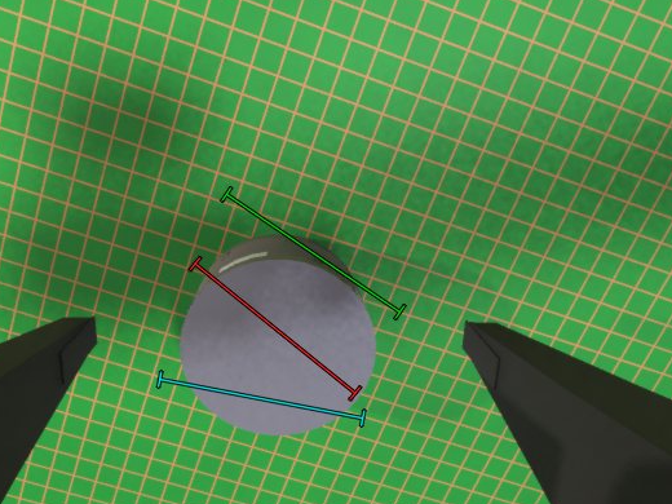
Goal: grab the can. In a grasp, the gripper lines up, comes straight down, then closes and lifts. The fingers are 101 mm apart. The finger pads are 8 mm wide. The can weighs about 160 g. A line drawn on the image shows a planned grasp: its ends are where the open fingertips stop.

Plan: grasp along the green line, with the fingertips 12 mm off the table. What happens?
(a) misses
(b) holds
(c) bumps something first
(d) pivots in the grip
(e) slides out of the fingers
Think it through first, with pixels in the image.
Open fingertips: [226, 194] and [399, 312]
Way in: clear.
The fingers overlap it by 23 mm from their tips.
They meet a corner or a slope.
That's too steep for friction to hold.
Answer: e
